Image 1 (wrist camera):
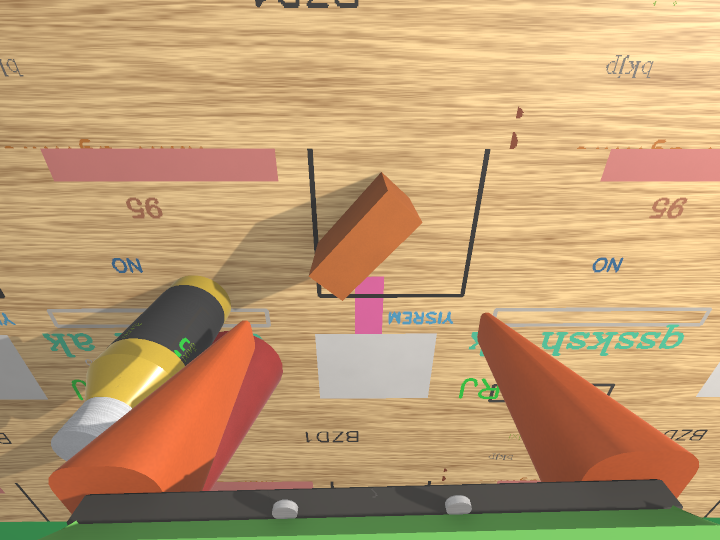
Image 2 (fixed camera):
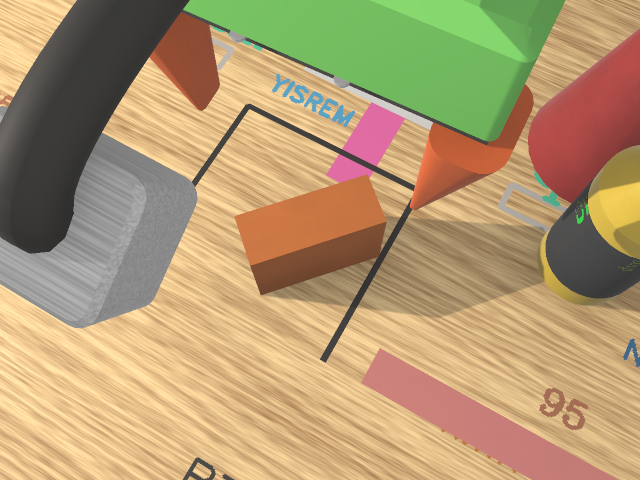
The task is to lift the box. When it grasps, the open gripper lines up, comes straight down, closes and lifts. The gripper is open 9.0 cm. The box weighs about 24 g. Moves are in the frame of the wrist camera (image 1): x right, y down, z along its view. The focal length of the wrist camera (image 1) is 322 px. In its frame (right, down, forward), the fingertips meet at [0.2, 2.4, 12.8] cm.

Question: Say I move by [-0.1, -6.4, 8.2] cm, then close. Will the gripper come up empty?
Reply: No.

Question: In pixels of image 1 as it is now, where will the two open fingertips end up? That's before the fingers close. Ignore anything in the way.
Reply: [292, 210] and [430, 205]

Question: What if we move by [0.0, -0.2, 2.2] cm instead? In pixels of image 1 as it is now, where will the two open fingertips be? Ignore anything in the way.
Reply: [268, 320] and [461, 314]

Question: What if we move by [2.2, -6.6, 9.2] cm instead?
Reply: [329, 210] and [460, 205]

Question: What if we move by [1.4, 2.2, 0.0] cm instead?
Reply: [287, 389] and [513, 382]

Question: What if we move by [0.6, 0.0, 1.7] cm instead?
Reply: [277, 326] and [477, 319]

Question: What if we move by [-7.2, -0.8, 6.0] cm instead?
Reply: [163, 299] and [317, 294]

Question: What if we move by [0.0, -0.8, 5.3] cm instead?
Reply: [283, 301] and [444, 296]

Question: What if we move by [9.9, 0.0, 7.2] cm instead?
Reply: [450, 310] and [596, 306]

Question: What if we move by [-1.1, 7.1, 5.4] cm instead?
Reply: [265, 441] and [424, 436]
